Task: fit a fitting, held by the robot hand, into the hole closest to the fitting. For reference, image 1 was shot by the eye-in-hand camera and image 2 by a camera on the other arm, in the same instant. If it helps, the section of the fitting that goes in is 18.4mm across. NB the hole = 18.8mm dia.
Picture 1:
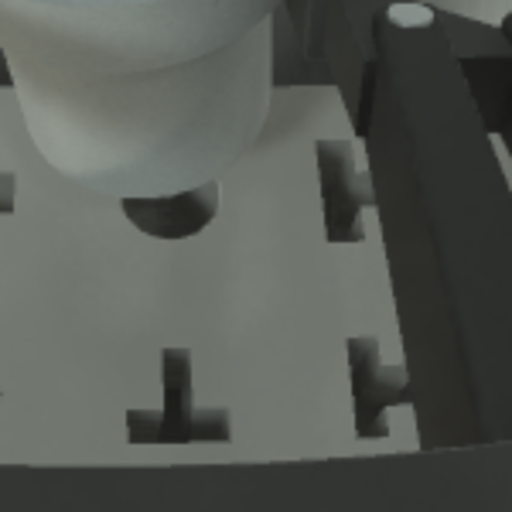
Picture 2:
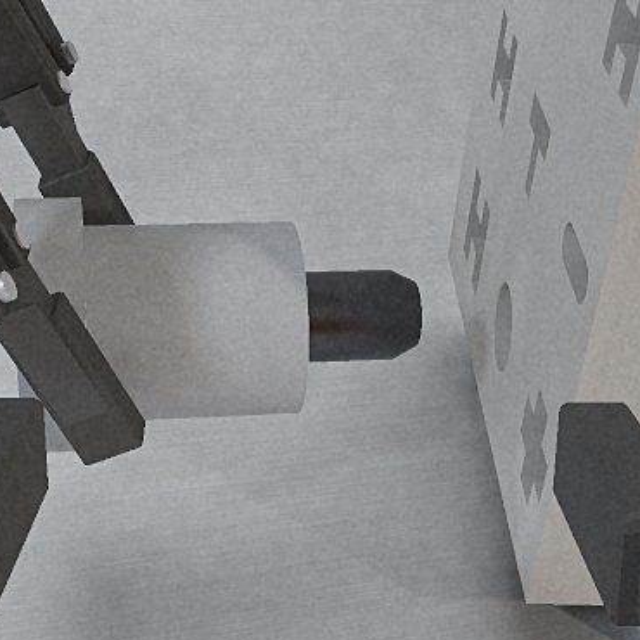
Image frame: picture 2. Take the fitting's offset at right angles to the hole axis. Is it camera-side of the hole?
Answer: Yes.
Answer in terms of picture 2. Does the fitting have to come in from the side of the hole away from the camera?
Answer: No
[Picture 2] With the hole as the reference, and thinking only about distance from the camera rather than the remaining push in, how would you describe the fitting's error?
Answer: Closer to the camera than the target
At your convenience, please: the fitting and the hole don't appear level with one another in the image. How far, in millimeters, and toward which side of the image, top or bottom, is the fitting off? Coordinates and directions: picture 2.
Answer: Toward the top, 2 mm
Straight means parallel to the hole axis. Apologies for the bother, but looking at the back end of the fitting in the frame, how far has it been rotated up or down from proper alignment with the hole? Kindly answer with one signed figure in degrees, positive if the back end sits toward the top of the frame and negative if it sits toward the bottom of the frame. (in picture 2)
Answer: -4°
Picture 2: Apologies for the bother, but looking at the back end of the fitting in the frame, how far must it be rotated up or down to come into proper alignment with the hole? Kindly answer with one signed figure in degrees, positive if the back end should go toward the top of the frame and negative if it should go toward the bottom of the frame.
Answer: +4°
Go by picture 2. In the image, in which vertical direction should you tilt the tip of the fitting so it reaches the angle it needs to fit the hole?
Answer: Down
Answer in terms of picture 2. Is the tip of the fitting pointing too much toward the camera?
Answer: No
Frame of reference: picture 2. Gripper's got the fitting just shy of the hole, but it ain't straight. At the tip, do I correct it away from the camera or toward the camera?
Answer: Toward
